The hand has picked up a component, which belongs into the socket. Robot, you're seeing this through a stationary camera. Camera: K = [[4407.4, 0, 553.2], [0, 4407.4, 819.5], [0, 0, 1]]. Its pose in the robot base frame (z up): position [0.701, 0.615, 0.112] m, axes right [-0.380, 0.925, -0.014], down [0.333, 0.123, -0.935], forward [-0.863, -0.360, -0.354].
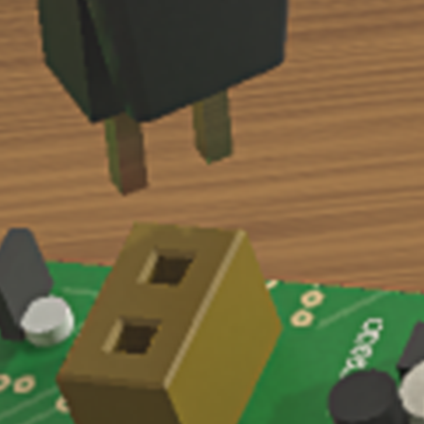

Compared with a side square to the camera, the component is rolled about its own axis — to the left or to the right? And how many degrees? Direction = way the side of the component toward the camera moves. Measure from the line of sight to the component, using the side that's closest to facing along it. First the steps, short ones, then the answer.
Across its tip, its midline runs from (116, 188) to (227, 147)
Square to the camera, that would run from (110, 173) to (233, 162)
So it's rolled about 23° to the right
Answer: Right, 23 degrees
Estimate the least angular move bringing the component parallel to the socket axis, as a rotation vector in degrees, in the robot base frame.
[9, 6, -6]
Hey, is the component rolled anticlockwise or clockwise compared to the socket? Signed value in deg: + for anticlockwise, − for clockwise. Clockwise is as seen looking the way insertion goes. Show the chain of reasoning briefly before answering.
Across its tip, its midline runs from (116, 188) to (227, 147)
Matched to the socket, that would run from (148, 206) to (195, 129)
So it's rolled about 41° clockwise
Answer: -41
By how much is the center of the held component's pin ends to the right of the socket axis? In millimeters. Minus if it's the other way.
5.9
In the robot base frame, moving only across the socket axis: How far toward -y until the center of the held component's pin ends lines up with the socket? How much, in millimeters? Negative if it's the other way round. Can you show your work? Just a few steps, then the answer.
Move to the right ≈ -5.9 mm, along [-0.51, 0.80, 0.32]
Move away from the viewer ≈ -9.2 mm, along [-0.68, -0.60, 0.43]
y: -5.9 × 0.8 + -9.2 × -0.6 = 0.8 mm
Answer: -0.8
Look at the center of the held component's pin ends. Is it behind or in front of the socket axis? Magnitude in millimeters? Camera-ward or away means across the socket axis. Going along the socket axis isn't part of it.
Behind, 9.2 mm
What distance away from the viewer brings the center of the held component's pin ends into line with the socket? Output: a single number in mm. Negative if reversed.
-9.2
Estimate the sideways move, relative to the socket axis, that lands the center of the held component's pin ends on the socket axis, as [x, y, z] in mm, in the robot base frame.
[9.2, 0.8, -5.8]
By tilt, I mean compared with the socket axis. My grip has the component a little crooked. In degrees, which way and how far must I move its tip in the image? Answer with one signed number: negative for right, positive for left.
-12°
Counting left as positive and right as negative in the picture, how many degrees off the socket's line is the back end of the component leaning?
-12°
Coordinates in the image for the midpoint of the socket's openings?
(149, 300)
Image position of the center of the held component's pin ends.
(172, 167)
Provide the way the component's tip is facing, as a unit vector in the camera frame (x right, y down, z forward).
[0.01, 0.66, 0.75]
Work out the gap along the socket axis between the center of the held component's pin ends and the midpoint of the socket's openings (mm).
4.8 mm
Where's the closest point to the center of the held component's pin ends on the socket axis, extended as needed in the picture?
(133, 260)
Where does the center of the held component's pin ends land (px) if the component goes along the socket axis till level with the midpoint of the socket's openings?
(187, 208)
